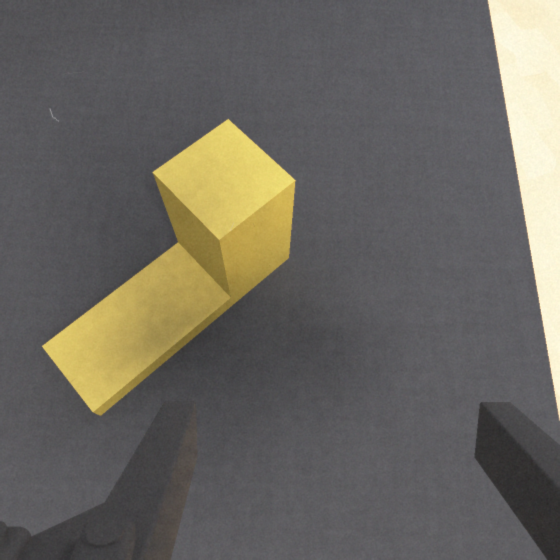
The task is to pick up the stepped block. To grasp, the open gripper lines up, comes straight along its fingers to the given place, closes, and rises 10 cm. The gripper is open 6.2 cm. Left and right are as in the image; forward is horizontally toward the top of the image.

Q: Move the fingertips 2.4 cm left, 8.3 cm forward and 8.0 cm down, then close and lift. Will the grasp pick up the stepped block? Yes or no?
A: No

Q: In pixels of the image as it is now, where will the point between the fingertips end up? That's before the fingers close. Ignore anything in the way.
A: (249, 250)

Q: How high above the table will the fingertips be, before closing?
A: 3.9 cm

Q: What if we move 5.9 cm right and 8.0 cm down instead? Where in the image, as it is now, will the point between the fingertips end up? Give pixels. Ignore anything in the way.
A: (468, 455)

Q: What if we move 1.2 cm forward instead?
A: (335, 375)

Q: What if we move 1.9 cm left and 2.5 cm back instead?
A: (251, 558)

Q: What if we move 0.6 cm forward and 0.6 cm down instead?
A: (333, 405)

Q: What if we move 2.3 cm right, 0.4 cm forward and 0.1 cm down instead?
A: (439, 410)

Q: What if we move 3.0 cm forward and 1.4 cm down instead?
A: (326, 321)

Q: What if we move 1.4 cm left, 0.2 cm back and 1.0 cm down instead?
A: (272, 445)

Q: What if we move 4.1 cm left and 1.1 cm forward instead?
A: (157, 379)
